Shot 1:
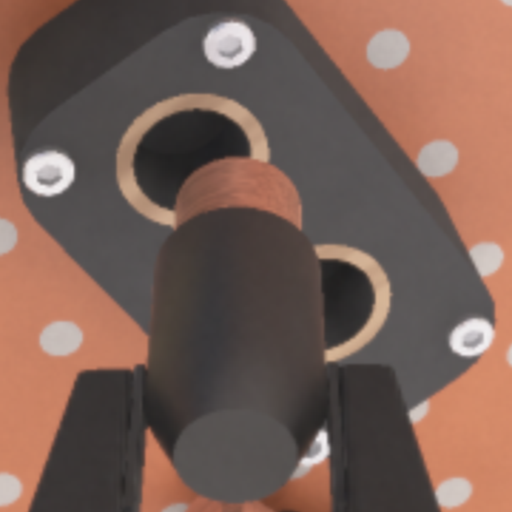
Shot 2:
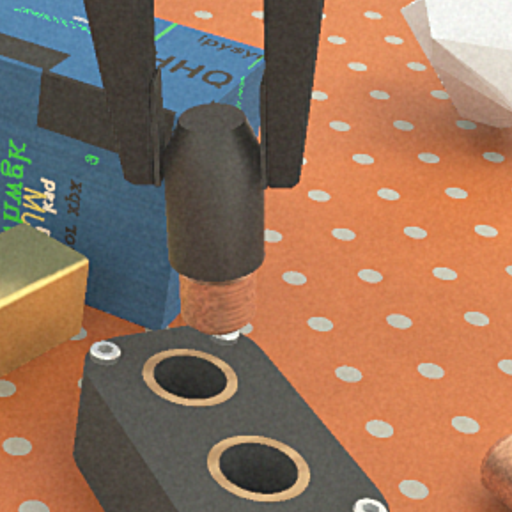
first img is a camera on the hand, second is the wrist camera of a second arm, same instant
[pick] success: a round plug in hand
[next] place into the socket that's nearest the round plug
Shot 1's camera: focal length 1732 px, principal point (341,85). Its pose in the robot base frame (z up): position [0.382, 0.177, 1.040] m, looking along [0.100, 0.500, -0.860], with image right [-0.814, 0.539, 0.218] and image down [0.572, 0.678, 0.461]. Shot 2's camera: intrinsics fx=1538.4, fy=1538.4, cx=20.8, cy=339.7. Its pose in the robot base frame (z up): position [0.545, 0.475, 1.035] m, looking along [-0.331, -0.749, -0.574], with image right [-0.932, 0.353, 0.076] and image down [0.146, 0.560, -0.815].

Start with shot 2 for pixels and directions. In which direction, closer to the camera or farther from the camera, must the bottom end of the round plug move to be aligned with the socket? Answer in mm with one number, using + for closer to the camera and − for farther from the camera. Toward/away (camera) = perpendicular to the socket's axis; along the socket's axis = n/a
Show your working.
Shot 2: leading end at (218,320), socket at (190,377)
Shot 1: leading end at (238,199), socket at (192,161)
Let g be the gap along the axis, d the offset away from shot 2's camera, and s the offset to the right in shot 2
s ≈ 3.4 mm
In shot 2 it looks 11.1 mm out along the axis: 0.81 g + 0.58 d = 11.1
In shot 1 it looks 5.5 mm out along the axis: 0.52 g - 0.84 d + 0.15 s = 5.5
Solving: g = 12.4 mm, d = 1.8 mm
So: +1.8

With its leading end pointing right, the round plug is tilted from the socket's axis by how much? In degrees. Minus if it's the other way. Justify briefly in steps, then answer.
Leading end at (218,320)
30 mm back along its center line: (213,176)
If it were straight, that would be at (244,177)
The difference has a component of 30.6 px left
At about 5.84 px/mm, that's 30.6 / 5.84 = 5.2 mm
Its rear end leans asin(5.2 / 30) = 10° that way, so its leading end points right
So: +10

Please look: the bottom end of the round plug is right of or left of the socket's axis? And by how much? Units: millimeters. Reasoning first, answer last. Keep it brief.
Leading end at (218,320), socket at (190,377)
Gap along the axis ≈ 12.4 mm
Pushed straight in, it lands at (208,374)
Its miss has a component of 18.1 px right
Scale that way ≈ 5.37 px/mm
Offset = 18.1 / 5.37 = 3.4 mm
So: Right, 3.4 mm
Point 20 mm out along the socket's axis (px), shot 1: (220,255)
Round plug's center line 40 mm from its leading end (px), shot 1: (235,447)
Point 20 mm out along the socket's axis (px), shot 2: (205,288)
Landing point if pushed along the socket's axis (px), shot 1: (220,144)
